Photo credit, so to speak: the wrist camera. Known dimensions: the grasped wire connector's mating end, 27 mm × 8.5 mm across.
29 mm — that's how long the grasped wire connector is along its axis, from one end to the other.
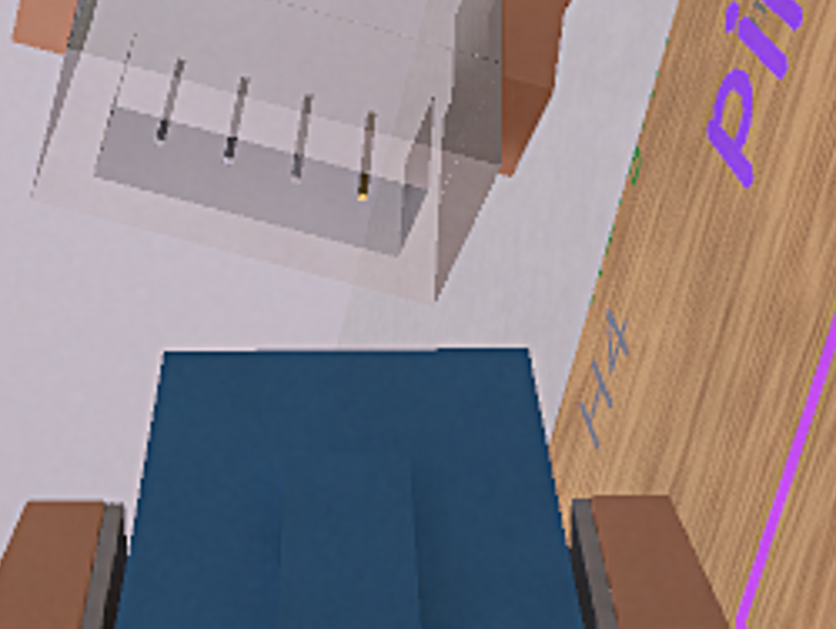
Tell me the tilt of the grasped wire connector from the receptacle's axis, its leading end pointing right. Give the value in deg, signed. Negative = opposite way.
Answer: -3
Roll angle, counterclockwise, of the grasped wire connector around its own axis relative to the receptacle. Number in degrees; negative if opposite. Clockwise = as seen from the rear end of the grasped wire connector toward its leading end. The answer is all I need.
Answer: +17
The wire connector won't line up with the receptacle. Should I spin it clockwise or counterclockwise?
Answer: Spin it 17° clockwise.
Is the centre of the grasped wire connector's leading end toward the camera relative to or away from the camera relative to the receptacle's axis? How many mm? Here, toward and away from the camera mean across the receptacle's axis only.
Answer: away, 1.6 mm
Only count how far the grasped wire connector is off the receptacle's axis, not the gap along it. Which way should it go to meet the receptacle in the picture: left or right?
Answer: Left
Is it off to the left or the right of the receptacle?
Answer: right
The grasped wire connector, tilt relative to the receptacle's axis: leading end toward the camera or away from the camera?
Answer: away
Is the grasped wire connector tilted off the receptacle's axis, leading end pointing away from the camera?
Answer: yes
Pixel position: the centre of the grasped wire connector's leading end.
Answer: [346, 396]
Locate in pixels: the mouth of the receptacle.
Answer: [259, 183]
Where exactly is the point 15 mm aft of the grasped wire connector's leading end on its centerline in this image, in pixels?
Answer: [348, 542]
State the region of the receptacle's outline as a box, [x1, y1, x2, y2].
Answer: [93, 104, 428, 257]
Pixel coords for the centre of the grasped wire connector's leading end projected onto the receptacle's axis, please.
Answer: [226, 364]
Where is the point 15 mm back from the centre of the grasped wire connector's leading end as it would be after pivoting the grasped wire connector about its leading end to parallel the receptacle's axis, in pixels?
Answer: [327, 586]
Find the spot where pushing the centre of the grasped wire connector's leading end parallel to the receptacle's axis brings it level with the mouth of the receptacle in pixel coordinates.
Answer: [365, 212]
